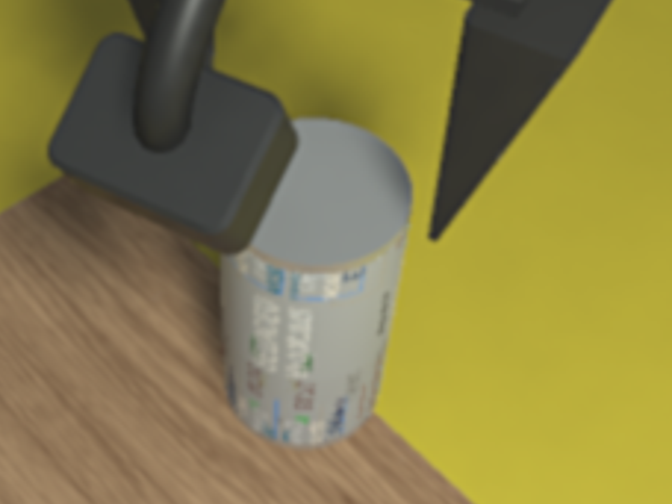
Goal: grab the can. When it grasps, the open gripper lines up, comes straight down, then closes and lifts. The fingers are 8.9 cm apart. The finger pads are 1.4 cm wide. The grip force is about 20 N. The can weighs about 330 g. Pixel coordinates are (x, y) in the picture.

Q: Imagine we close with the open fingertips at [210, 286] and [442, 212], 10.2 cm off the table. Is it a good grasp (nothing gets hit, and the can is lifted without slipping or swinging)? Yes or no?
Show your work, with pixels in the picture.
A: Way in: clear.
The fingers overlap it by 2.0 cm from their tips.
Width at the pads: 6.4 cm
Once gripped, the pads press on it about 5° from head-on.
Weight: about 330 g
Center of mass: [307, 296], 1.1 cm horizontally from the middle of where it's gripped
The pads can hold that.
Answer: Yes
